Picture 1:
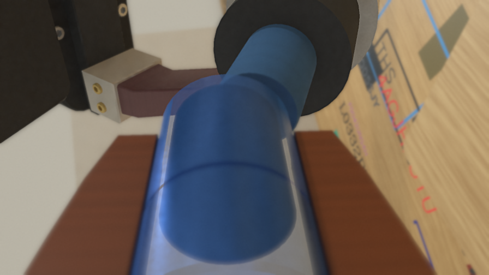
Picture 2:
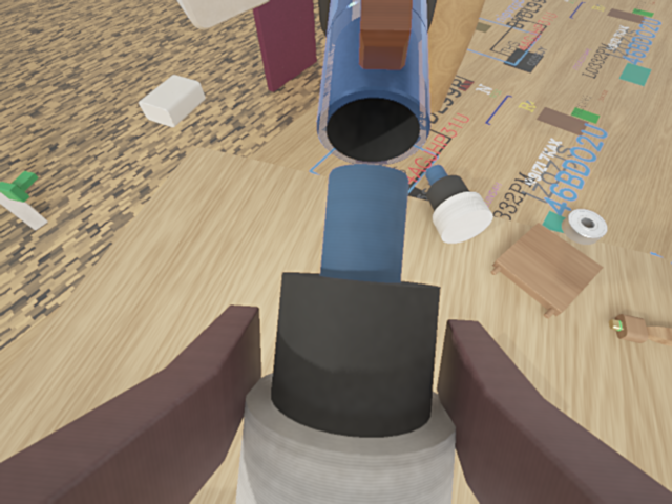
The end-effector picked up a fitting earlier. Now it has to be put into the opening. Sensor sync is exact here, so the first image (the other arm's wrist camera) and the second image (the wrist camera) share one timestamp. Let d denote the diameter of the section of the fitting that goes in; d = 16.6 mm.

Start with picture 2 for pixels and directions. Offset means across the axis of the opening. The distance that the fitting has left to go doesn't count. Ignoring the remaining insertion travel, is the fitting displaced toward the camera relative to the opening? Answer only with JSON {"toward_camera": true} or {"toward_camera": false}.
{"toward_camera": false}
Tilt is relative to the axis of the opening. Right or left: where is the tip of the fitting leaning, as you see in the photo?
right
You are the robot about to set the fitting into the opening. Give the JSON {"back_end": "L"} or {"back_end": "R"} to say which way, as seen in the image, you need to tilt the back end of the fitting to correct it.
{"back_end": "R"}
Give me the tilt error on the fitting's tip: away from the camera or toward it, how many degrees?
Toward the camera, 19°
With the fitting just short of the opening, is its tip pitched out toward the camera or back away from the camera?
Out toward the camera
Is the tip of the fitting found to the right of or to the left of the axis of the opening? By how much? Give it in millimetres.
0.4 mm left
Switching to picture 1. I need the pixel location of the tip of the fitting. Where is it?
[255, 110]
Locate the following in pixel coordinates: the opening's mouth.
[226, 130]
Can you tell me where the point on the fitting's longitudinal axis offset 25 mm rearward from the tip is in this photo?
[282, 52]
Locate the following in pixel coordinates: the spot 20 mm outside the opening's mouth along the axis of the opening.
[224, 76]
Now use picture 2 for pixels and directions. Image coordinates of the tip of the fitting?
[368, 175]
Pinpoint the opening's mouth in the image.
[372, 133]
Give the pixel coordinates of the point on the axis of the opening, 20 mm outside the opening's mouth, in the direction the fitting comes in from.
[368, 225]
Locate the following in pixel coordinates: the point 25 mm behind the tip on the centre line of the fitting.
[358, 296]
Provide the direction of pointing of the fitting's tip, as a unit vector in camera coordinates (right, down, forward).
[0.09, -1.00, 0.03]
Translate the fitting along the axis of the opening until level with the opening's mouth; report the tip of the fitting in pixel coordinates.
[369, 151]
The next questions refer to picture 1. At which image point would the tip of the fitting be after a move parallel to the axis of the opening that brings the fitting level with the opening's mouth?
[257, 128]
